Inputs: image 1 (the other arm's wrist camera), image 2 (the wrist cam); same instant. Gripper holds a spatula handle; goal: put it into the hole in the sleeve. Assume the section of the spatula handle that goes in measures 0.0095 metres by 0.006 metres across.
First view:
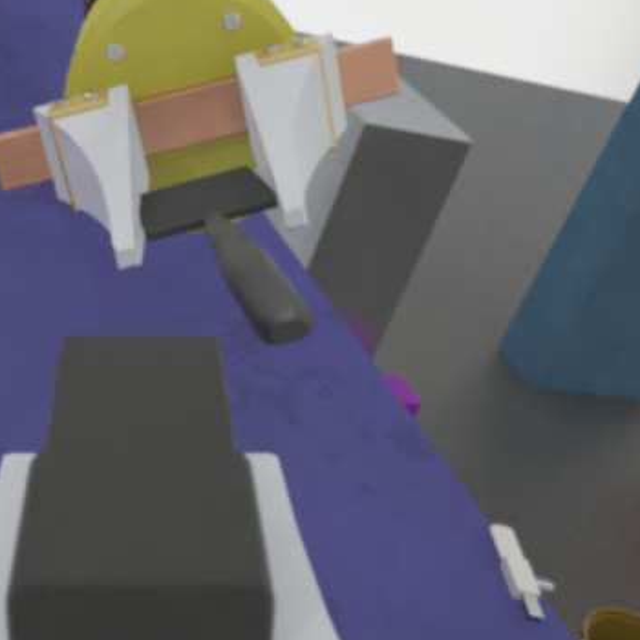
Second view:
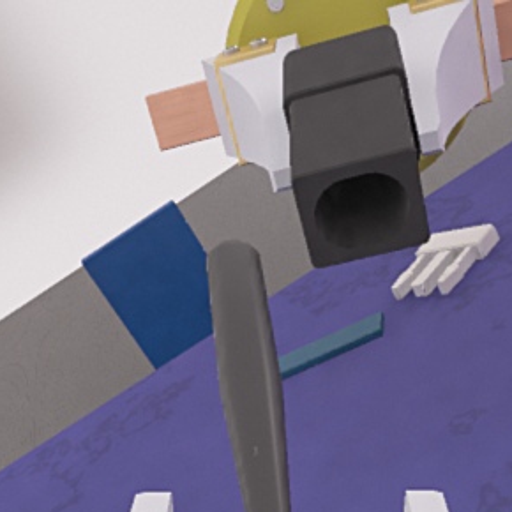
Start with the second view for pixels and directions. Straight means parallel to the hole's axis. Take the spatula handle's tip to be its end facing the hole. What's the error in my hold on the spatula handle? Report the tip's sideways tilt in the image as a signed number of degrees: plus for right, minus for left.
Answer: -6.1°
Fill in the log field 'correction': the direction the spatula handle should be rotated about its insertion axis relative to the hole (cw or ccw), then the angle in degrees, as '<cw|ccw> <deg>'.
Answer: ccw 13.7
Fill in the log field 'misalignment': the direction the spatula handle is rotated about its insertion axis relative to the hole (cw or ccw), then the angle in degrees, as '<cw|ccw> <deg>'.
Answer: cw 13.7
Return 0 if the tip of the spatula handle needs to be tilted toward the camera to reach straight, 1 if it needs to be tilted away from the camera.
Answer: 1
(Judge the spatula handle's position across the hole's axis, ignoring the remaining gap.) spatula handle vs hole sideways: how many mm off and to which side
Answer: 23.5 mm, left
